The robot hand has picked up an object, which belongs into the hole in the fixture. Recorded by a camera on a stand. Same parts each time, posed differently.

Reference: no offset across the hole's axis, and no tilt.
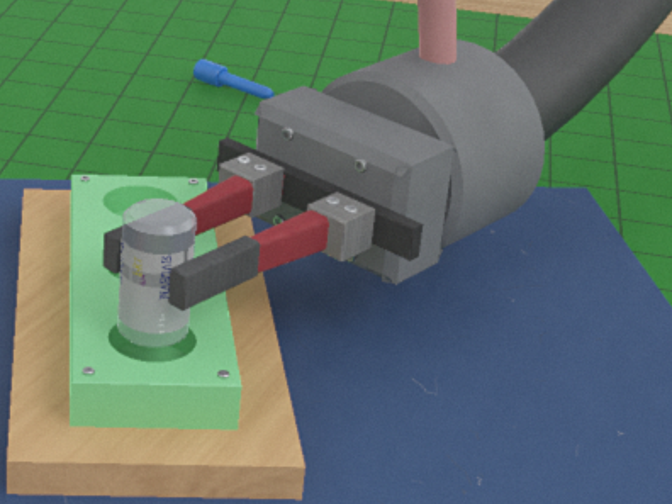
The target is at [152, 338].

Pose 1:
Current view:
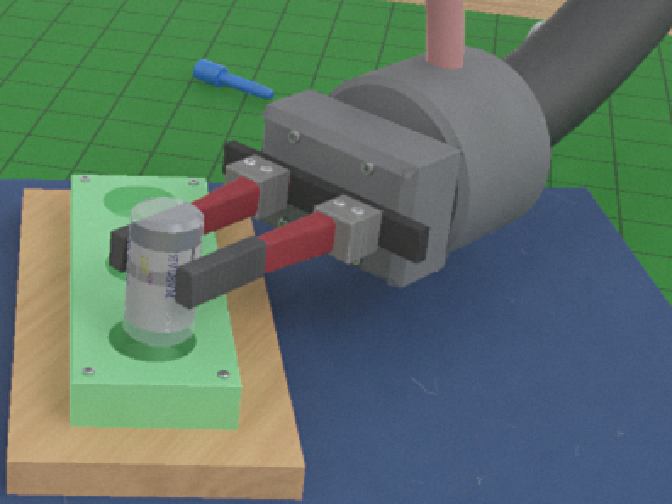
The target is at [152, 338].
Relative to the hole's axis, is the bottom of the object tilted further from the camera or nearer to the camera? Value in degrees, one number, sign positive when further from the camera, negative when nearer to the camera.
-1

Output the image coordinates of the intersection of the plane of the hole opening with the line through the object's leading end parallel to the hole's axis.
[157, 342]

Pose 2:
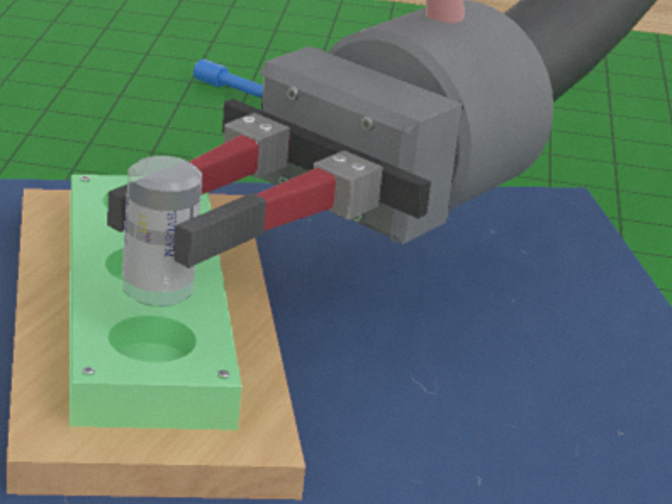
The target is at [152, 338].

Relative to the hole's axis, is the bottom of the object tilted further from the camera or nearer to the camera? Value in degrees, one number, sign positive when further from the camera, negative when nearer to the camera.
0

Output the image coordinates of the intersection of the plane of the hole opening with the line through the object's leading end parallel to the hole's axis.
[154, 338]

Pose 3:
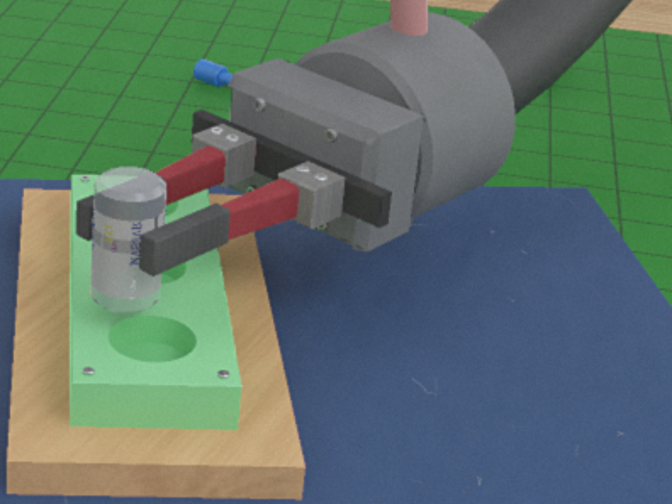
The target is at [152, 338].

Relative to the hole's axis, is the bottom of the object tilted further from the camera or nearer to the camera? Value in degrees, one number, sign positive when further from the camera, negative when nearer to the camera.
0

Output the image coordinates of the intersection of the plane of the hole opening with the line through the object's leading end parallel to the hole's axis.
[123, 319]

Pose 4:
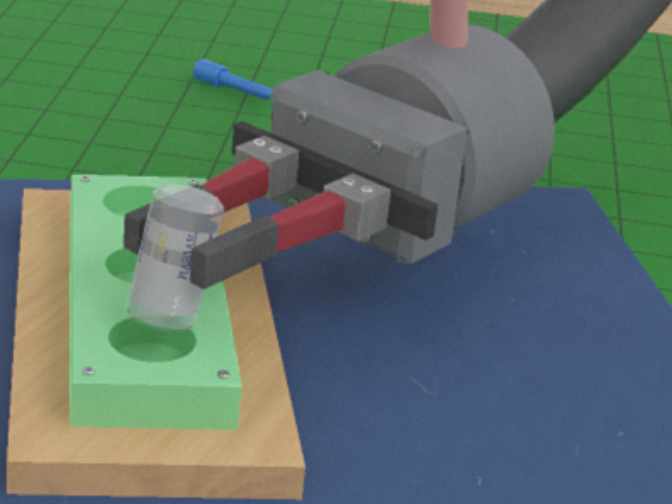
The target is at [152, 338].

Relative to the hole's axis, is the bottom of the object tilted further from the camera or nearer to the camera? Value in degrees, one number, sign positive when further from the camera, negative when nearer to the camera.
-10

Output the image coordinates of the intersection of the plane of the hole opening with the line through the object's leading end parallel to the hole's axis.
[158, 331]

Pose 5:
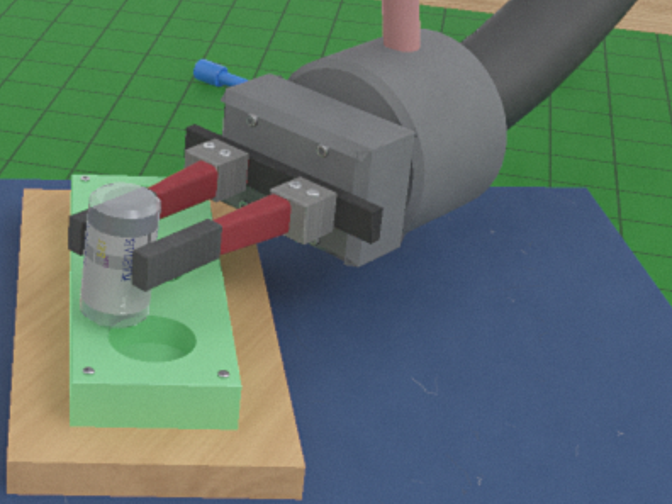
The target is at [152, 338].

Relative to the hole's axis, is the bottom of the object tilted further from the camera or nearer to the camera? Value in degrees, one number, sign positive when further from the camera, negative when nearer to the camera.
1

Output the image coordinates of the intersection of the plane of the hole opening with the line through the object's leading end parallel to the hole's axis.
[113, 318]

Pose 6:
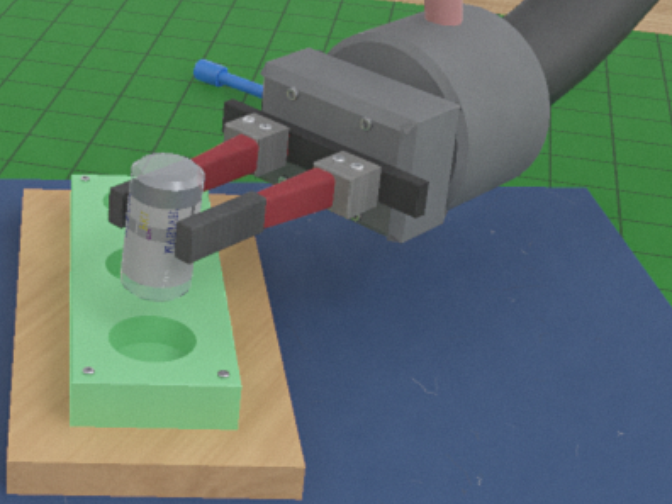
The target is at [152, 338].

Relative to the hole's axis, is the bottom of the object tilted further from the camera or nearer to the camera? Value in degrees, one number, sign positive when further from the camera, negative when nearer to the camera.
2

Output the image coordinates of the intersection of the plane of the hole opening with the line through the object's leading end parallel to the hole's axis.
[152, 329]

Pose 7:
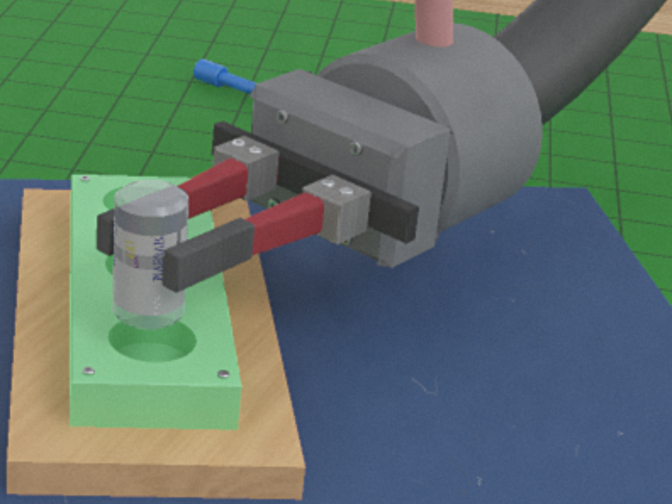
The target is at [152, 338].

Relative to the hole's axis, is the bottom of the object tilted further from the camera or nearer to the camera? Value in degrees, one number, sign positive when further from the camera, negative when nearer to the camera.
1

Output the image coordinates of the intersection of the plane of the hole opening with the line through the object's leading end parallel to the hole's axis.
[147, 340]
